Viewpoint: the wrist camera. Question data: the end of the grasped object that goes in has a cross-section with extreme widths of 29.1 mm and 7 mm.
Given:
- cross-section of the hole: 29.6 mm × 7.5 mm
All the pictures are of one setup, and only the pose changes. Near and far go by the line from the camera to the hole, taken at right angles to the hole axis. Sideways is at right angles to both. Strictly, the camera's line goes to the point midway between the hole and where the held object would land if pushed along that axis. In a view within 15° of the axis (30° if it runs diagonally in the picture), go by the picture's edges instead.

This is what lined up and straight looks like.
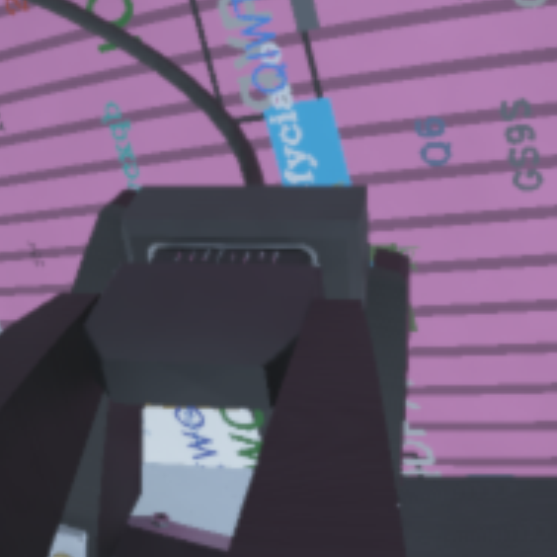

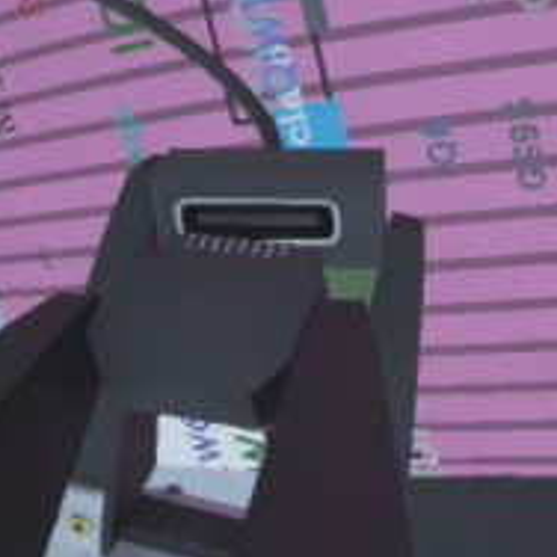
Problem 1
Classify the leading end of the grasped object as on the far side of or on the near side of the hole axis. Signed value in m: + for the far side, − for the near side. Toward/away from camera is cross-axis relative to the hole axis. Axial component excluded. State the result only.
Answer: -0.0001
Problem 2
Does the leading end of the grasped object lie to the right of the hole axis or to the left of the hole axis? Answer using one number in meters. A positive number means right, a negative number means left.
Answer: 0.0001
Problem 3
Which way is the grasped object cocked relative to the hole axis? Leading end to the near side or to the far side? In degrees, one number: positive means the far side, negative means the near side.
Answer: -17
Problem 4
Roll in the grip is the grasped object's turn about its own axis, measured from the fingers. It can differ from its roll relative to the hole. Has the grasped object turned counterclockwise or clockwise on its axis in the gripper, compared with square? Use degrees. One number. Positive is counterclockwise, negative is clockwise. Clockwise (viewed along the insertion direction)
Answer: 1
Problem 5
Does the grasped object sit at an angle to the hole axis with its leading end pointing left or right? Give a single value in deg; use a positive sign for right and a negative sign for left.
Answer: 1

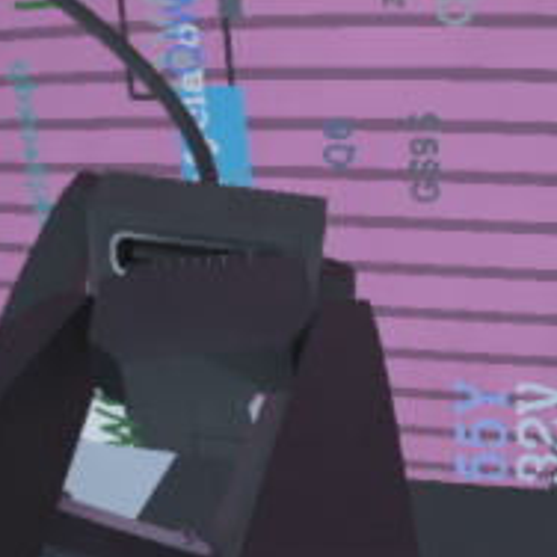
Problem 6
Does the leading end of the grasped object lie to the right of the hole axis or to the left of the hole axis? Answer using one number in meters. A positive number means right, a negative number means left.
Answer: 0.0023
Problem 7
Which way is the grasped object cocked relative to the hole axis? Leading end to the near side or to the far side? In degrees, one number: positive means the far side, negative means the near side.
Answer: 8
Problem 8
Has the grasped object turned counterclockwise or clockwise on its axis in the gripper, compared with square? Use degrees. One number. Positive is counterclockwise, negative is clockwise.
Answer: 0
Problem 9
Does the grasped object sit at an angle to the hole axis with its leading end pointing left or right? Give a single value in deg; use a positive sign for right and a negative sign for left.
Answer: -8

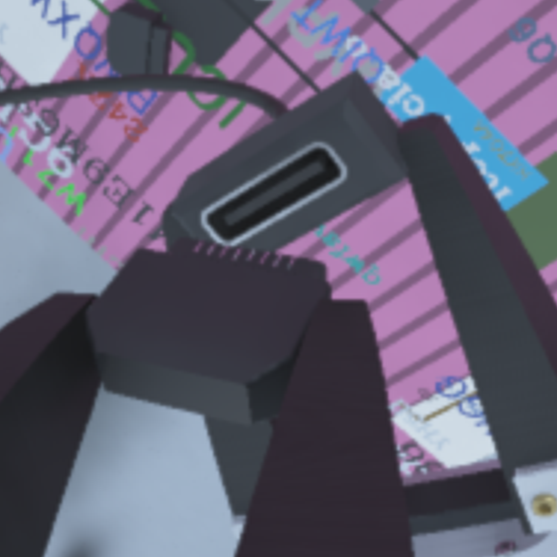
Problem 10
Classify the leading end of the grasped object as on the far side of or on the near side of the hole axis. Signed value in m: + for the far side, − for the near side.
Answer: 0.0052
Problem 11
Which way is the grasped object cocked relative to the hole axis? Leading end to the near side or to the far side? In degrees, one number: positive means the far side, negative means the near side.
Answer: -5
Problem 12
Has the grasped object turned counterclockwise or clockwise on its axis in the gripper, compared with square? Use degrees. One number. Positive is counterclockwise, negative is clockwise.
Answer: -3
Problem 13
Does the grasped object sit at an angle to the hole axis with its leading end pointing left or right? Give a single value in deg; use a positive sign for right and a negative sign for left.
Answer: 8

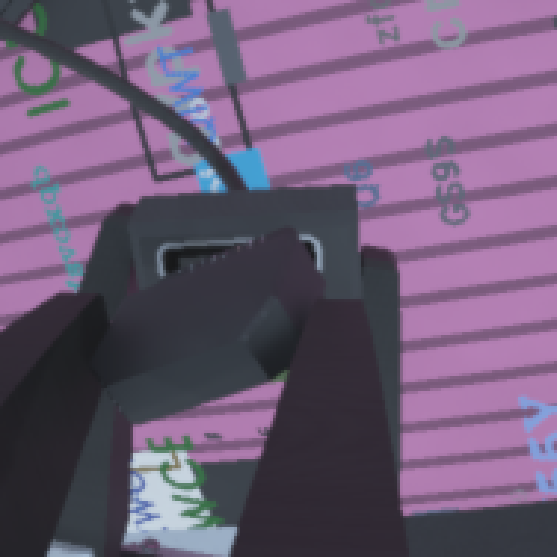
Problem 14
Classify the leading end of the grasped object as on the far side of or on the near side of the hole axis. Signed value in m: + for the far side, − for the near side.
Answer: -0.0032
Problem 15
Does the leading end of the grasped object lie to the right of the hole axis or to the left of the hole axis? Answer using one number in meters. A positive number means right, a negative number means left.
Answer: -0.0011
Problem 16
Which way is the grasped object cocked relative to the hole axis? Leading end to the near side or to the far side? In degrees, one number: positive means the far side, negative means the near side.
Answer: -7
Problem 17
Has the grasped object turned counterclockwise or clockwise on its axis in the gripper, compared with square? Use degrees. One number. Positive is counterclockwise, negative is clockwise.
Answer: 23
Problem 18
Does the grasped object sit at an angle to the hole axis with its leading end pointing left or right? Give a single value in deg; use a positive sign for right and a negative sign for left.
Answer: 7

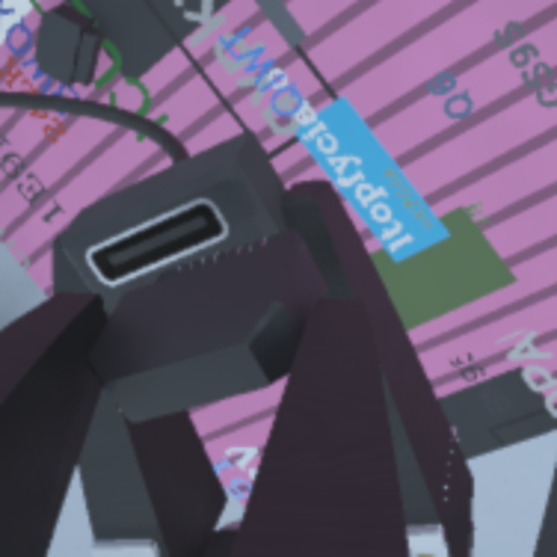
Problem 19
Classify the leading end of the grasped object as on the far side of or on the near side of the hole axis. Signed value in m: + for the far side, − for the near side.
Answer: -0.0106
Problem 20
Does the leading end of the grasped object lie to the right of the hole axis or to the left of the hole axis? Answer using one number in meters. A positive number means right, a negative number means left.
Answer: 0.0148
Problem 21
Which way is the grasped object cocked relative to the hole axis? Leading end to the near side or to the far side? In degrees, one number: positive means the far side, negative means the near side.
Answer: 0
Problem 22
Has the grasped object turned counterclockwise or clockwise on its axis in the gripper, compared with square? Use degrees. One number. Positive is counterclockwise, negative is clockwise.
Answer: 20
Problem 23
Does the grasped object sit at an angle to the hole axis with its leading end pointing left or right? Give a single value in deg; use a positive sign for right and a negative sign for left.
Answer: 0

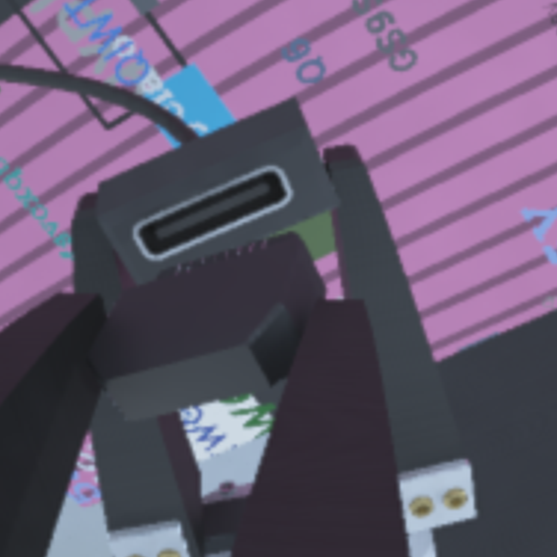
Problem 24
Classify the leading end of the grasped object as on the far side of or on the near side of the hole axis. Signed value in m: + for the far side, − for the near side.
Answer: 0.0030
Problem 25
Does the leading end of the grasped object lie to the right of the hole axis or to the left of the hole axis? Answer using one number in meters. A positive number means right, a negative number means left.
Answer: 0.0020
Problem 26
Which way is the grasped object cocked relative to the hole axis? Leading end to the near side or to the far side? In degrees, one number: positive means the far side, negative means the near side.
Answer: 4
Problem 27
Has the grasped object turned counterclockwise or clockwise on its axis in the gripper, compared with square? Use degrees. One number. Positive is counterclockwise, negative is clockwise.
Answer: 19
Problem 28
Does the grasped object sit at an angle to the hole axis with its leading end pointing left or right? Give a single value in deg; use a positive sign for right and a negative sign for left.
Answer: 18

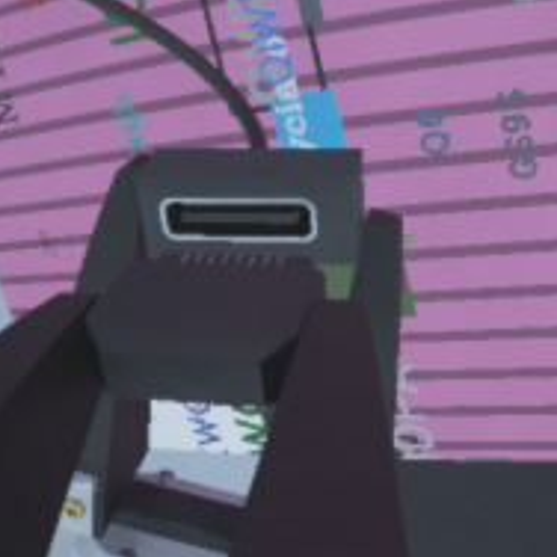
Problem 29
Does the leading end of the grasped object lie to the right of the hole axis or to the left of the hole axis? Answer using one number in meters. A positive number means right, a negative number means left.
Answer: 0.0040
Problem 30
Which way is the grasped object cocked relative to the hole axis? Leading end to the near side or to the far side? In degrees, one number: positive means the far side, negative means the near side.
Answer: 1
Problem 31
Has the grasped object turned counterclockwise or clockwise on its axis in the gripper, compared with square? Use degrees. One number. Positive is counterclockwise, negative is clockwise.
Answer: 0
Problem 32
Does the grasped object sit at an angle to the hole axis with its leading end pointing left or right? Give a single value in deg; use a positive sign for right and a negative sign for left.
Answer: 3
